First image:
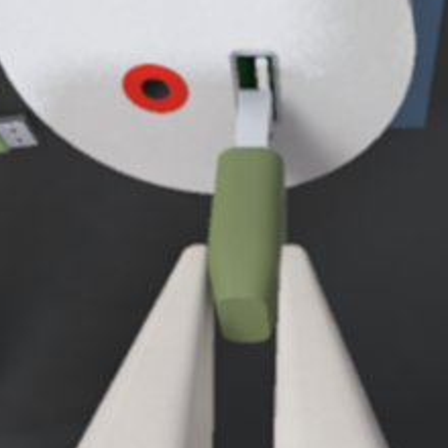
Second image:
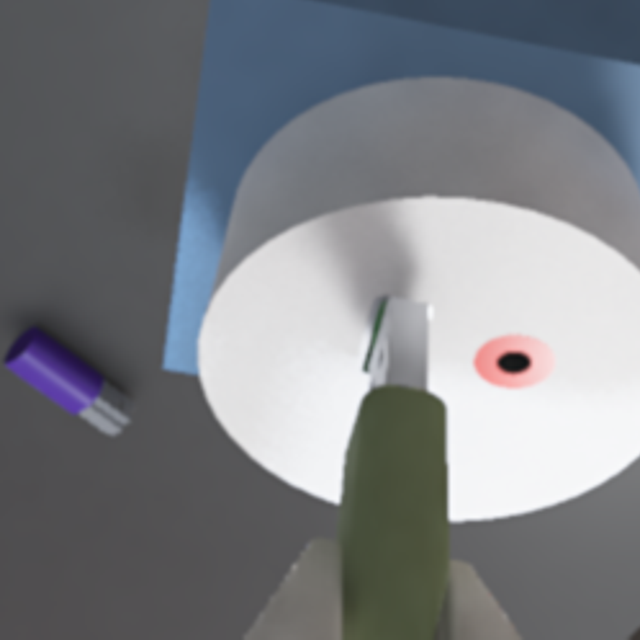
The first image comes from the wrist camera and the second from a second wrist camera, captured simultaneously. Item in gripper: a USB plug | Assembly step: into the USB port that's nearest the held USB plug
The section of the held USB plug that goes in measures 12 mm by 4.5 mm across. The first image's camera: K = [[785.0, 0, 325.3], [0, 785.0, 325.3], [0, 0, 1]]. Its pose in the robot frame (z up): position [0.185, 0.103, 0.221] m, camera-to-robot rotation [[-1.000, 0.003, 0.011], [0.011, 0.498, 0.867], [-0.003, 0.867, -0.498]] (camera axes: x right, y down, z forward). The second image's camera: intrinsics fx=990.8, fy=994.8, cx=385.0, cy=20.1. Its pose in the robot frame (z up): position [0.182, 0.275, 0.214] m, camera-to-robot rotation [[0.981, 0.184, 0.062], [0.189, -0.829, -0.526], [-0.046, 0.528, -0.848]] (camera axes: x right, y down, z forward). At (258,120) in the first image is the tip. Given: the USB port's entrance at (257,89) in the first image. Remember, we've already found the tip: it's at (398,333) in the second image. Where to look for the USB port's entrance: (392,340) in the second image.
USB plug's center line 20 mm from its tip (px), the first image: (250,228)
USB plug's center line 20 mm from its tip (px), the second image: (391,505)
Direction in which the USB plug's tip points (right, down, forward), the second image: [0.05, -0.55, 0.84]
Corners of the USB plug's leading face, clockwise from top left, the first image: (238,88), (271,89), (275,149), (246,149)
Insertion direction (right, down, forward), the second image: [0.05, -0.53, 0.85]
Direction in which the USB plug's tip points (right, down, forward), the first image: [0.01, -0.86, 0.52]
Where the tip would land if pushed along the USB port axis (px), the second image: (399,318)
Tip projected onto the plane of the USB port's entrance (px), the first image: (258,109)
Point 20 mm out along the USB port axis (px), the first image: (249,199)
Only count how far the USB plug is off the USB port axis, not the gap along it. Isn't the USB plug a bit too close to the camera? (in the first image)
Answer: No
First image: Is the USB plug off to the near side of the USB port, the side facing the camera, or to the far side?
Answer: far
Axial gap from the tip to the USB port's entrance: 2.2 mm
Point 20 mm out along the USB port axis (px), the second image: (384,503)
